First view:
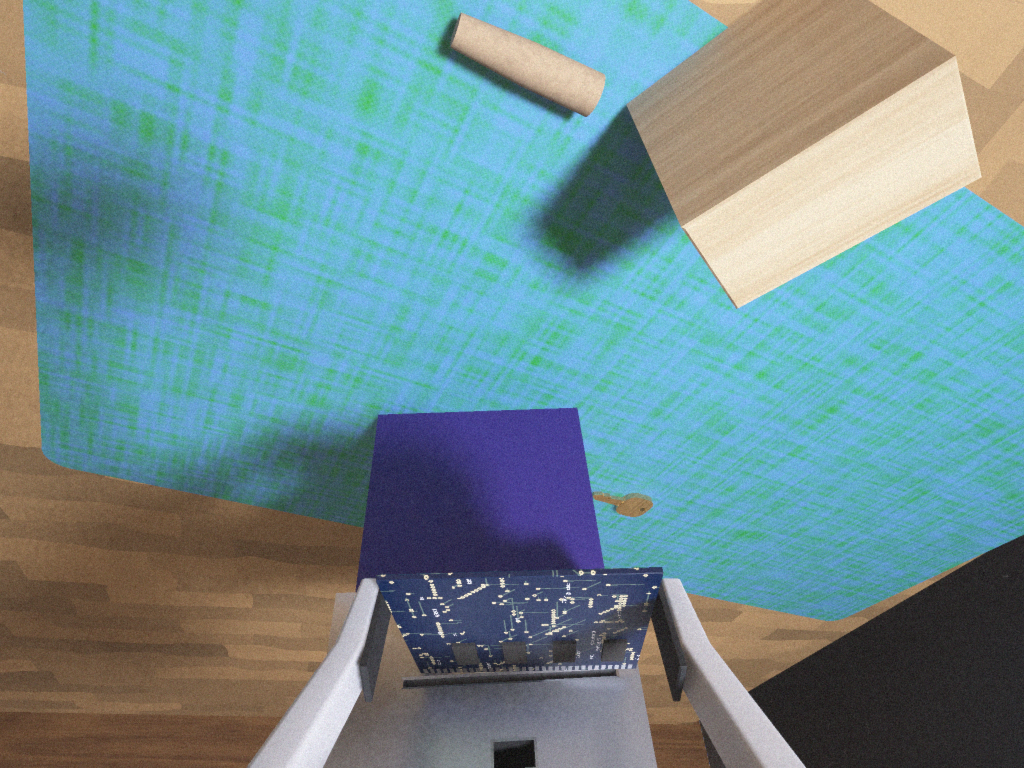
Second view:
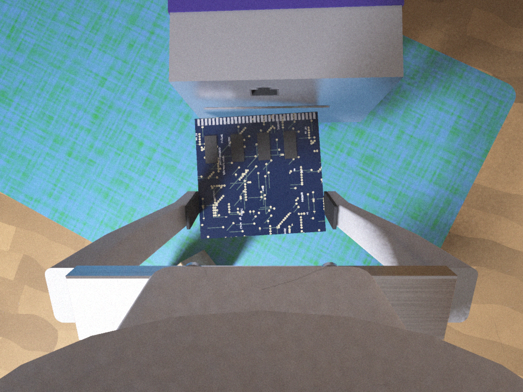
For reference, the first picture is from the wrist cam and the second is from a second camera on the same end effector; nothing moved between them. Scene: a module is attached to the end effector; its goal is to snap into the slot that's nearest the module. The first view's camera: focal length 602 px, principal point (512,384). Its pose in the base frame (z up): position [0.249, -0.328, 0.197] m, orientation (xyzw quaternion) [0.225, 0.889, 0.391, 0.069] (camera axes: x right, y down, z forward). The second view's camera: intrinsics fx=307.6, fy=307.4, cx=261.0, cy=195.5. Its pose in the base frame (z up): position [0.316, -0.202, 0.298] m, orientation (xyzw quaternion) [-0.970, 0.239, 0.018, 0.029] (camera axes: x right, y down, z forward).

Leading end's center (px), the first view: (527,668)
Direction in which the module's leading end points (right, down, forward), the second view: [-0.06, -1.00, 0.05]
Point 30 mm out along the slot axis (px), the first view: (511,641)

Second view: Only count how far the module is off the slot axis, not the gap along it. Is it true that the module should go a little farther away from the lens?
No

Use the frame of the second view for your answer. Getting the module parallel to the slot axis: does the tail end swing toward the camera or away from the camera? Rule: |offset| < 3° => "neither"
neither
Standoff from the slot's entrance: 4.0 mm
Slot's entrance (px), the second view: (265,107)
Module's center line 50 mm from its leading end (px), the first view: (520,599)
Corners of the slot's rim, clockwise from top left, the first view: (405,679), (613,668), (614,675), (405,686)
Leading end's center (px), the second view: (256,115)
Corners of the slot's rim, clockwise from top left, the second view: (205,107), (327,105), (326,107), (206,109)
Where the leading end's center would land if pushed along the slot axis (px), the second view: (256,108)
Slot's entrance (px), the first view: (510,677)

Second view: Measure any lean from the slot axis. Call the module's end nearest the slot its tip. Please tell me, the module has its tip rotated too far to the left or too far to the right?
Too far to the left.
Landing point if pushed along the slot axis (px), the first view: (527,672)
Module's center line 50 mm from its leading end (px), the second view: (261,208)

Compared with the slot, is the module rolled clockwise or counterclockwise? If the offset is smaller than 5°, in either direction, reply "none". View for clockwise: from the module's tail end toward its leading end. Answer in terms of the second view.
none

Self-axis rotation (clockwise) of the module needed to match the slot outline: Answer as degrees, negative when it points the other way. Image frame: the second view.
-3
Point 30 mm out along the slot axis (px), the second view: (265,163)

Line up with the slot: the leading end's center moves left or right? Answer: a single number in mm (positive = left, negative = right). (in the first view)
5.1

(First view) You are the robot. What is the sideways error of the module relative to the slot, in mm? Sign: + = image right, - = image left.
+5.1 mm
